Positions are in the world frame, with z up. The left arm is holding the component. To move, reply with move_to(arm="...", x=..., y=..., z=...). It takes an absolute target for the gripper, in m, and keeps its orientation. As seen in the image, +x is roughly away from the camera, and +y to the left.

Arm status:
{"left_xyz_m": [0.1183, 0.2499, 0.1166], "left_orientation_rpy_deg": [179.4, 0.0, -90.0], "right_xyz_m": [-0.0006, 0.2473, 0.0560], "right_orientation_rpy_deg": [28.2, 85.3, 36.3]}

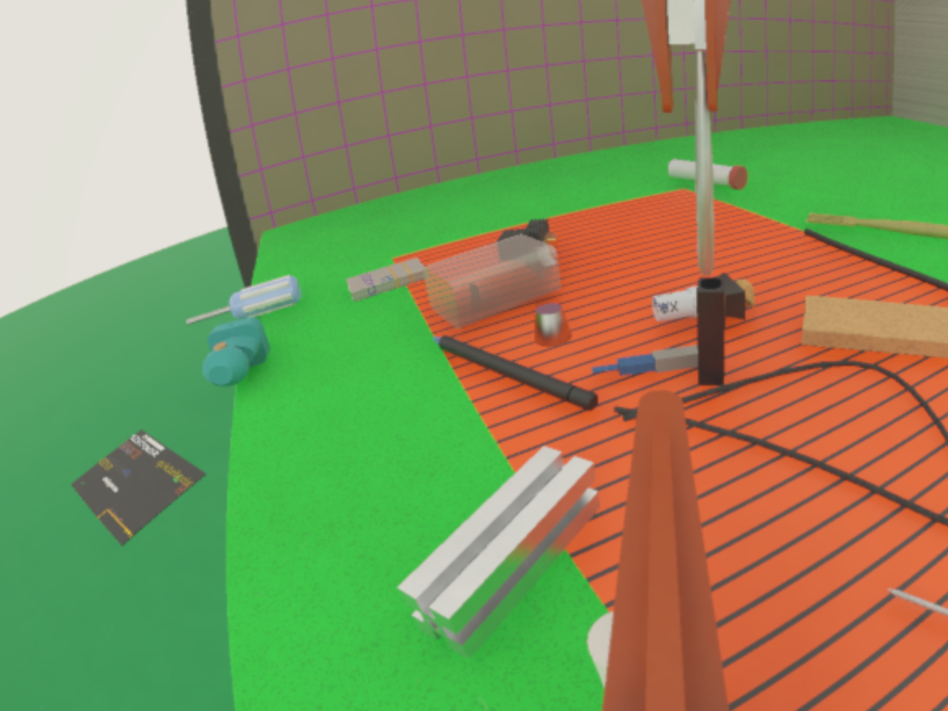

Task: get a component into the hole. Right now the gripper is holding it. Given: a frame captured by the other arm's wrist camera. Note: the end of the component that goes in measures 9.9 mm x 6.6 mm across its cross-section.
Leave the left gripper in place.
move_to(arm="left", x=0.1183, y=0.2499, z=0.1166)
